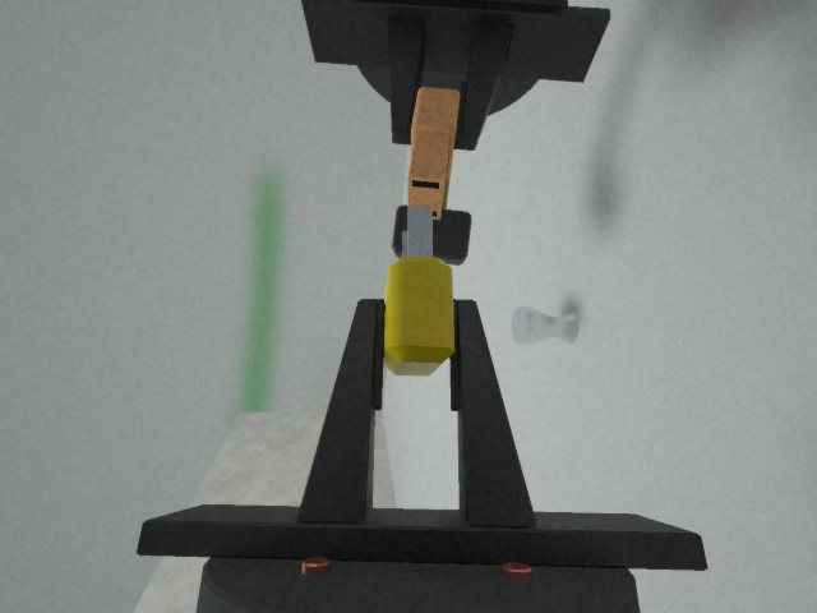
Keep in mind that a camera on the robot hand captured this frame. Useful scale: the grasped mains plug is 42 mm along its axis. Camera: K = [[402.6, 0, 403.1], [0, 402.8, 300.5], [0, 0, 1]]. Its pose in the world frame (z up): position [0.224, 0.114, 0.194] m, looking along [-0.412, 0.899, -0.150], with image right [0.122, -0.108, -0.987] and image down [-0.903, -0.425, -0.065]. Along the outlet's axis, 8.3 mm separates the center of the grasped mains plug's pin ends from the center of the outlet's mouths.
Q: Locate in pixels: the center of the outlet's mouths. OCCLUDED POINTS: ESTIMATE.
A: [425, 199]

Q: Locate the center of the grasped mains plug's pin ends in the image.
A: [416, 220]

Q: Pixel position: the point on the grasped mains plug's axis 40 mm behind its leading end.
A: [415, 362]

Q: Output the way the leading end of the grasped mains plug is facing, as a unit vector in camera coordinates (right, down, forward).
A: [0.02, -0.94, 0.34]

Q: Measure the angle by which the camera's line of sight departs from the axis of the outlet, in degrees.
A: 51 degrees

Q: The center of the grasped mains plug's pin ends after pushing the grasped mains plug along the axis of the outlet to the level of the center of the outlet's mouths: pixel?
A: [420, 196]

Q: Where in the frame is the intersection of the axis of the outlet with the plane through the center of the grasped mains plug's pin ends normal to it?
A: [421, 222]

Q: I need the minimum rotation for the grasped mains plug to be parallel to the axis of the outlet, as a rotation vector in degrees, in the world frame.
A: [-5, 6, 4]

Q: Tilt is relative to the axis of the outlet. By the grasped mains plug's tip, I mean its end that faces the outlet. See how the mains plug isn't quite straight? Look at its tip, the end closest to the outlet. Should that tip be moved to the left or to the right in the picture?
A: Right

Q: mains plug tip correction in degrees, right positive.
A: 7

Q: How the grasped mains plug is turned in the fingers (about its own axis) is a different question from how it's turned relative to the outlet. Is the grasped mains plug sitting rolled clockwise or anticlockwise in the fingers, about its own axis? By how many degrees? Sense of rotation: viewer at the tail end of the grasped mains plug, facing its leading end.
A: Clockwise, 8 degrees

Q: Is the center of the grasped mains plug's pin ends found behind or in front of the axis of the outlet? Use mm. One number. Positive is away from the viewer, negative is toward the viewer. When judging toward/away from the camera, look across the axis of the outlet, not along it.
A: -1

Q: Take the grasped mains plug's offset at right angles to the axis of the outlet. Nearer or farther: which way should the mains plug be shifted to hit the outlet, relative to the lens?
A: Farther

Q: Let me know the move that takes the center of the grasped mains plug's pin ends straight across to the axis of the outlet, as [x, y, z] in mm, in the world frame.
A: [-0.7, 0.3, -1.6]

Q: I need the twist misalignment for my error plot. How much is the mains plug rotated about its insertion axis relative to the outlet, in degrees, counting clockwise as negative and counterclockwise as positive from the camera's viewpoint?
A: -8°

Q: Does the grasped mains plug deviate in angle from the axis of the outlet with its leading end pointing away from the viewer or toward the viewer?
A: Toward

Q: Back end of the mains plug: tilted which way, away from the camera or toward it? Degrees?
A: Away from the camera, 4°

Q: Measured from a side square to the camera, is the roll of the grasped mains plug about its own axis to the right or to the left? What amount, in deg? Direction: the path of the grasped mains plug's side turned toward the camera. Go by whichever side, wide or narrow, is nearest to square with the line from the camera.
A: Right, 8 degrees
